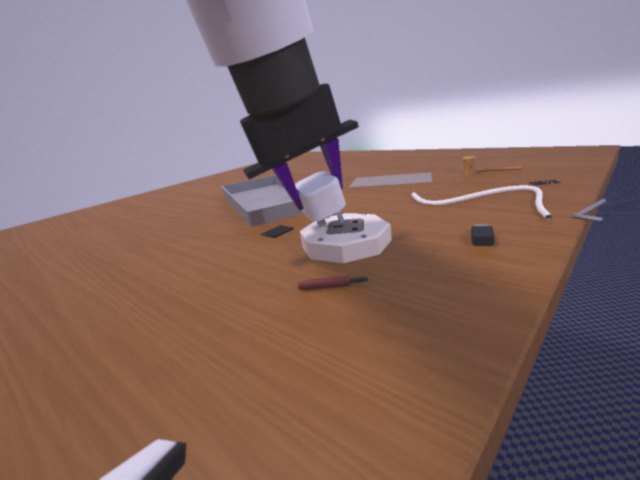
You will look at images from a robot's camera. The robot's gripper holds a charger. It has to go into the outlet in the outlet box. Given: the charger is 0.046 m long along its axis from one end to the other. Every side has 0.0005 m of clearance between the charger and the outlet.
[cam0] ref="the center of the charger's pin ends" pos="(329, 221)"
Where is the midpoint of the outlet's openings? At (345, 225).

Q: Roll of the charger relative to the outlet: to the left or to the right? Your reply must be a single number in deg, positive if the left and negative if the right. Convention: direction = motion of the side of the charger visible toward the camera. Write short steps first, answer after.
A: Across its tip, its midline runs from (319, 227) to (338, 216)
Matched to the outlet, that would run from (318, 224) to (340, 219)
So it's rolled about 27° to the right
So: -27

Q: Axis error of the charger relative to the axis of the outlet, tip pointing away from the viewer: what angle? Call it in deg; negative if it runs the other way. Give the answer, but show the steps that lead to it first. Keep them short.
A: If it were straight, the charger would be seen about 72° from end-on
It's seen about 61° from end-on
Its rear end leans 72 - 61 = 11° toward the viewer, so its tip points away from the viewer
So: 11

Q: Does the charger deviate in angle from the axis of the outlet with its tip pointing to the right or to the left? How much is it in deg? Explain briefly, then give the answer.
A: Tip at (329, 221)
30 mm back along its center line: (319, 196)
If it were straight, that would be at (325, 192)
The difference has a component of 6.1 px to the left
At about 1.04 px/mm, that's 6.1 / 1.04 = 5.9 mm
Its rear end leans asin(5.9 / 30) = 11° that way, so its tip points to the right
So: 11° right

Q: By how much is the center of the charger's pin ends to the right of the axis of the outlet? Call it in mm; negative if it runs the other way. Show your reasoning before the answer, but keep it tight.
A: Tip at (329, 221), outlet at (345, 225)
Gap along the axis ≈ 5.4 mm
Pushed straight in, it lands at (329, 226)
Its miss has a component of 15.8 px to the left
Scale that way ≈ 1.0 px/mm
Offset = 15.8 / 1.0 = 15.8 mm
So: -15.8

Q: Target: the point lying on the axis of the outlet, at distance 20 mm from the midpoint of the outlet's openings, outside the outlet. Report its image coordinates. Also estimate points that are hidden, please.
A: (343, 206)
